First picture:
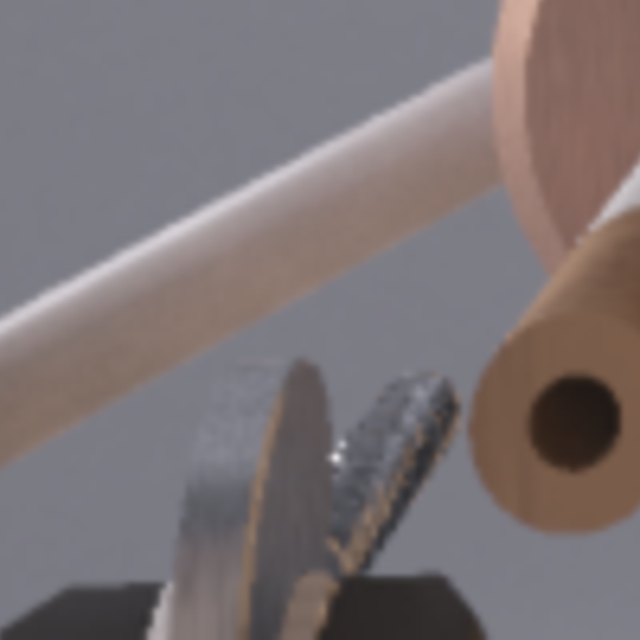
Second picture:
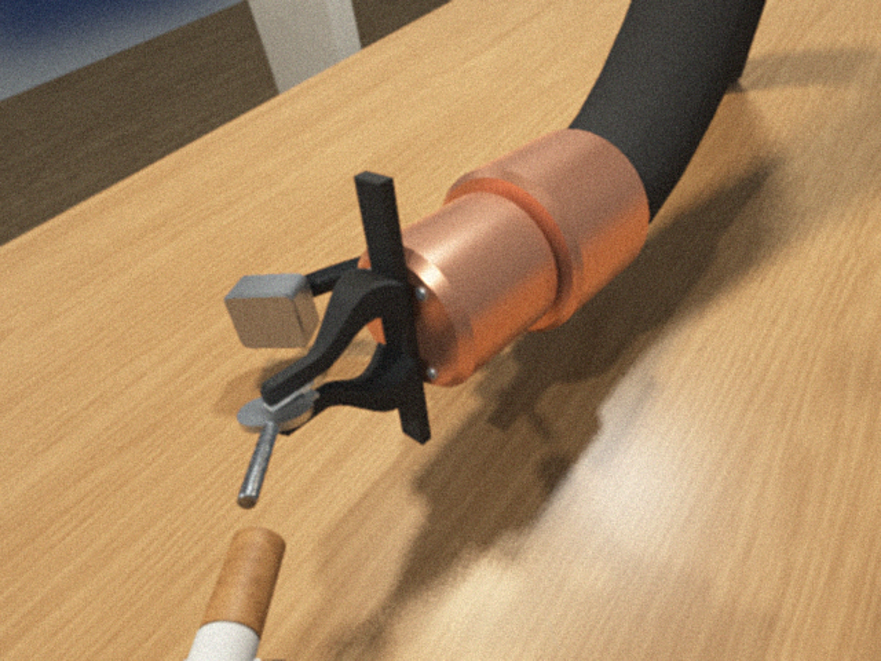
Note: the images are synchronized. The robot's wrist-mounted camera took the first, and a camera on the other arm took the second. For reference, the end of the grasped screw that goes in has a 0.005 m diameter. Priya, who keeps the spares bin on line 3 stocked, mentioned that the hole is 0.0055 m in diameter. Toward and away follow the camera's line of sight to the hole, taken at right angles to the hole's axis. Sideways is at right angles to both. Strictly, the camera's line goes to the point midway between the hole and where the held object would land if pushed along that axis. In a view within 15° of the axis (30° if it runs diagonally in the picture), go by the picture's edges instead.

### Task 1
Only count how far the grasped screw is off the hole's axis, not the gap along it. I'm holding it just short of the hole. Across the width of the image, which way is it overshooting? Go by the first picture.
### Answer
To the left.

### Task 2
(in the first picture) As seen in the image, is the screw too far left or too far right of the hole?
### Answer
Too far left

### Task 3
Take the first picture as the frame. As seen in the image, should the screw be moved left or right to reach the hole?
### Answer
Right

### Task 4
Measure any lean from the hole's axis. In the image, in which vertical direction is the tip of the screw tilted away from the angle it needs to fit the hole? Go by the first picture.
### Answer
Down

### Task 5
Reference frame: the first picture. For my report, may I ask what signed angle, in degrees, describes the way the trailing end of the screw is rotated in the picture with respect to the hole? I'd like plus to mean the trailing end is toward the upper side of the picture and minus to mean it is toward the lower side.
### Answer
+5°

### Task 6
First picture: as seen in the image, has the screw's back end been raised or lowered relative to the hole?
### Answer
it's been raised.

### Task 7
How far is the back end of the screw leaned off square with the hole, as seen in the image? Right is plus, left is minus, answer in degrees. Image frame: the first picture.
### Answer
5°

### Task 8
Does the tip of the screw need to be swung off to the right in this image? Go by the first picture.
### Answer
Yes.

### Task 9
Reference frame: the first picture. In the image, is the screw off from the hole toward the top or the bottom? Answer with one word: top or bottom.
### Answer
top

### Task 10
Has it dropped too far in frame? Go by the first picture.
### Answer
No
